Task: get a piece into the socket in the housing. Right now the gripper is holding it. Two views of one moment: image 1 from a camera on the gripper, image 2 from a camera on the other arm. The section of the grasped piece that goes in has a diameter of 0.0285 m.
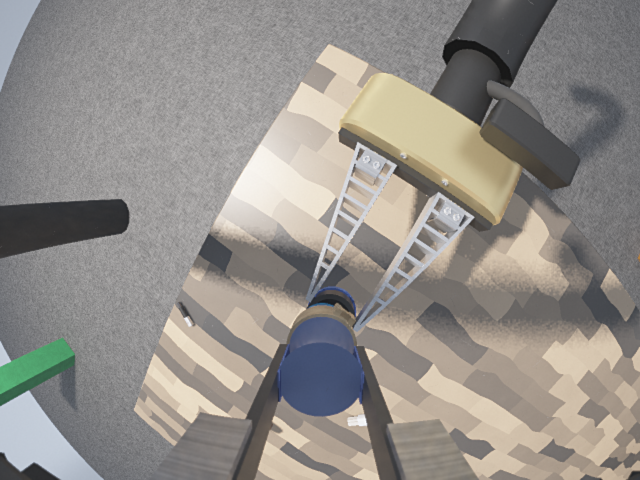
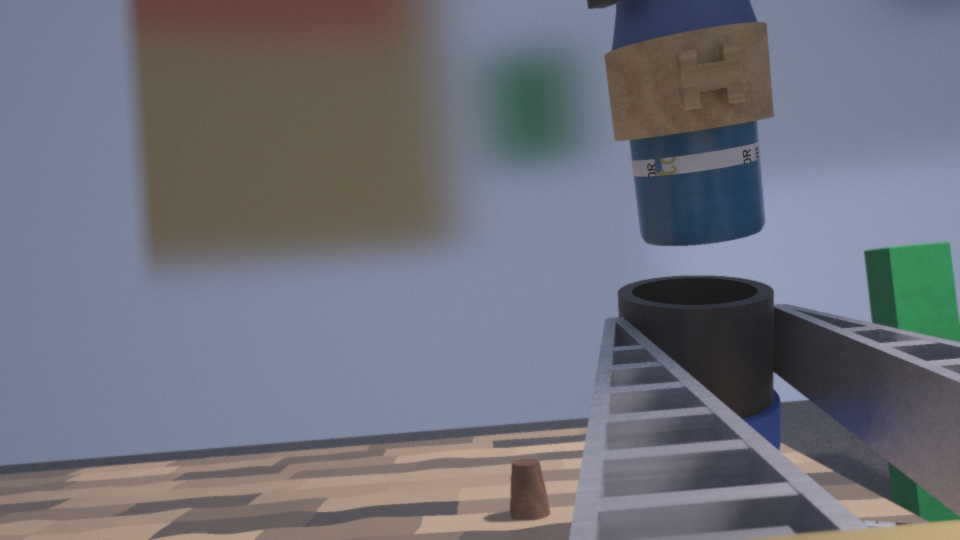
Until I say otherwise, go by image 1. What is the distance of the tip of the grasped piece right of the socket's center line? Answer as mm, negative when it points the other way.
-4.0

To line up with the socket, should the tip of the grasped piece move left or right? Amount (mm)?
Right, 4.0 mm

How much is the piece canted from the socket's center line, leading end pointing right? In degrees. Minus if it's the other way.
-4

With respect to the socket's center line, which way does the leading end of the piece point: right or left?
Left

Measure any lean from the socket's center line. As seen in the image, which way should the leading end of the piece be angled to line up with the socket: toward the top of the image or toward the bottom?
bottom
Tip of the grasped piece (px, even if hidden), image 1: (322, 323)
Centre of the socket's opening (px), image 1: (329, 319)
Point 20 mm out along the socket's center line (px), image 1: (327, 325)
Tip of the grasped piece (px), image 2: (701, 233)
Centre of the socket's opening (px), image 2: (693, 290)
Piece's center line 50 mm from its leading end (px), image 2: (680, 17)
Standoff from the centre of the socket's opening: 13.1 mm
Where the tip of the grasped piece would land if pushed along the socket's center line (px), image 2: (702, 287)
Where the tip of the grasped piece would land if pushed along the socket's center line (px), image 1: (323, 319)
